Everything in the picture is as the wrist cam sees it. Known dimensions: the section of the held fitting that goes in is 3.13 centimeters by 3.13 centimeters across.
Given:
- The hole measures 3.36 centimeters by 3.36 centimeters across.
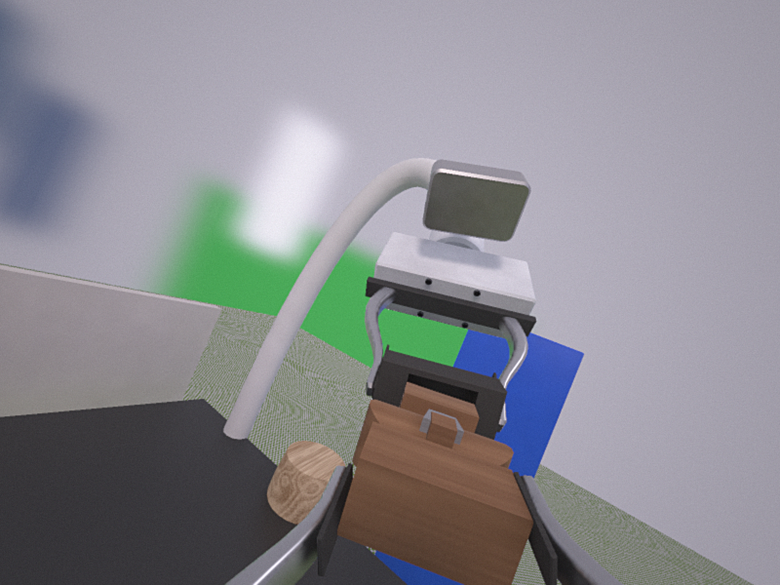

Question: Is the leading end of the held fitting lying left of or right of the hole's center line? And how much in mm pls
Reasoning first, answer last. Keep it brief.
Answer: Tip at [429, 423], hole at [434, 416]
Gap along the axis ≈ 6.6 mm
Pushed straight in, it lands at [429, 417]
Its miss has a component of 5.0 px left
Scale that way ≈ 2.11 px/mm
Offset = 5.0 / 2.11 = 2.4 mm
Final answer: left, 2.4 mm
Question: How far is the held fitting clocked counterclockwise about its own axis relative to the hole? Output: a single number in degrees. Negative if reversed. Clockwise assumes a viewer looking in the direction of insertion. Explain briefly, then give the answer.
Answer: Across its tip, its midline runs from [398, 413] to [461, 434]
Matched to the hole, that would run from [398, 414] to [462, 432]
So it's rolled about 3° clockwise
Final answer: -3
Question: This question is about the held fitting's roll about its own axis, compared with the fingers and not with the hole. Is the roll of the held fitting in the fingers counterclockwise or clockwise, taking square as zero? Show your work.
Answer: Across its tip, its midline runs from [398, 413] to [461, 434]
Square in the fingers, that would run from [397, 422] to [463, 424]
So it's rolled about 18° clockwise
Final answer: clockwise
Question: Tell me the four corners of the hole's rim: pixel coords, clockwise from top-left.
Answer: [408, 373], [478, 392], [460, 459], [392, 438]
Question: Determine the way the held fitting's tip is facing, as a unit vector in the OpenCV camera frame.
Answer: [0.12, -0.05, 0.99]
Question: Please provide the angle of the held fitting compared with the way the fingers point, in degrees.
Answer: 0°
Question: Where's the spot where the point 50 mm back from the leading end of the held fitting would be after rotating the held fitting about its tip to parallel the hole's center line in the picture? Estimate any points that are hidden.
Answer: [430, 499]
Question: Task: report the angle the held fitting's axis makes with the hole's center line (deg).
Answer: 0°
